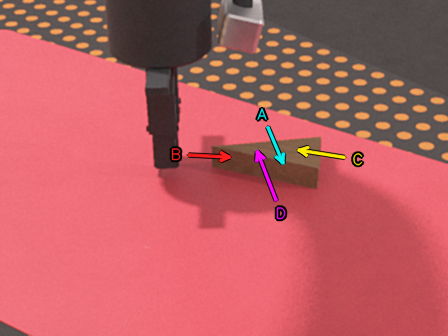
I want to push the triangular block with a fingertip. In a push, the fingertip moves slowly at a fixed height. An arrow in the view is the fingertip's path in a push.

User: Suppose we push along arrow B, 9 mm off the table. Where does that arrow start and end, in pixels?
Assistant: From [189, 155] to [229, 157]

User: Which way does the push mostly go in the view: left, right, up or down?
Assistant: right

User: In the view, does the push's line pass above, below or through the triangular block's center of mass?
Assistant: Through it

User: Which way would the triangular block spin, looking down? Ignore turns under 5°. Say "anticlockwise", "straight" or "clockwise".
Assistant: straight
